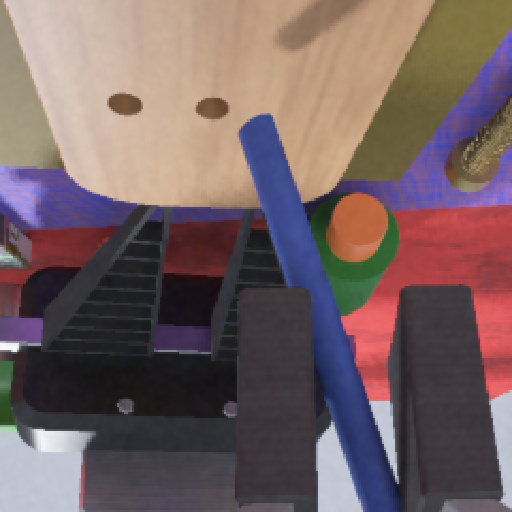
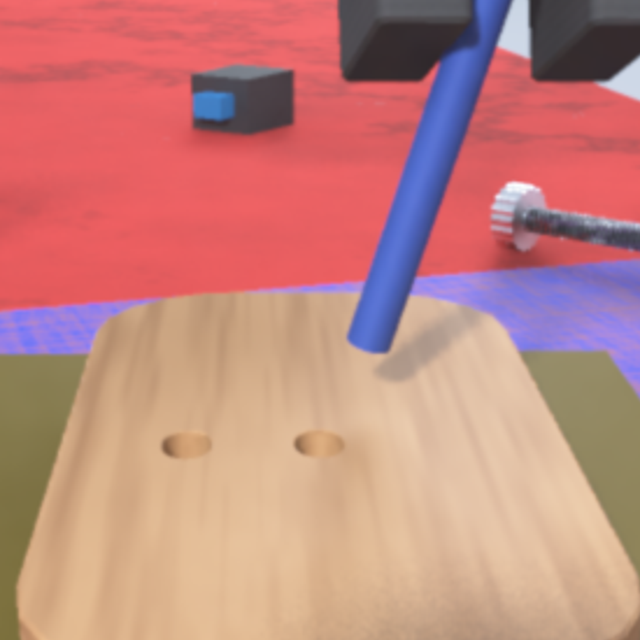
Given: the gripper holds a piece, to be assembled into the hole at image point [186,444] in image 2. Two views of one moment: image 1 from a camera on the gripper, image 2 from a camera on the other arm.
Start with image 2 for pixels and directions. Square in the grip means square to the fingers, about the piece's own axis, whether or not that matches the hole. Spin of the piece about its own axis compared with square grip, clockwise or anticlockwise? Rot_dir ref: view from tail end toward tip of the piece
Clockwise
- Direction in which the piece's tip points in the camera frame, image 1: [-0.31, -0.94, 0.14]
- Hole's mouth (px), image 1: (125, 104)
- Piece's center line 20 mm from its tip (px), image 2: (425, 176)

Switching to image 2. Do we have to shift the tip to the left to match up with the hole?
Yes

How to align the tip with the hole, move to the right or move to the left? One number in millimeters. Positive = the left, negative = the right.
21
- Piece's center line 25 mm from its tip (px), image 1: (305, 276)
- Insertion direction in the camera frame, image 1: [-0.01, -0.98, 0.18]

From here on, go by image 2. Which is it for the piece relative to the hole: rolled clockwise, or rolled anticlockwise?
Clockwise
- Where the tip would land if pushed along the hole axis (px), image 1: (255, 79)
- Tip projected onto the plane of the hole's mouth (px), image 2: (367, 407)
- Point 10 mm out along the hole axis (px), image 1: (123, 161)
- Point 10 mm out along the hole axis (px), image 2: (183, 357)
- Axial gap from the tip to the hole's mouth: 8 mm

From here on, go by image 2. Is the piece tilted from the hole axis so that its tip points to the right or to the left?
Left

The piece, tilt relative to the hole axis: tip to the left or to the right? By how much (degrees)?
18° left
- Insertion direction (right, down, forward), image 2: [-0.01, 0.90, 0.43]

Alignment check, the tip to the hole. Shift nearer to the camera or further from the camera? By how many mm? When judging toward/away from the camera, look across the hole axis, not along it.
12 mm nearer

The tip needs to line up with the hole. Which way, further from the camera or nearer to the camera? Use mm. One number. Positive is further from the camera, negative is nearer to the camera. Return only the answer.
-12
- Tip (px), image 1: (255, 126)
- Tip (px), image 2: (368, 343)

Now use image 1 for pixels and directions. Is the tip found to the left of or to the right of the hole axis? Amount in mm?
21 mm right
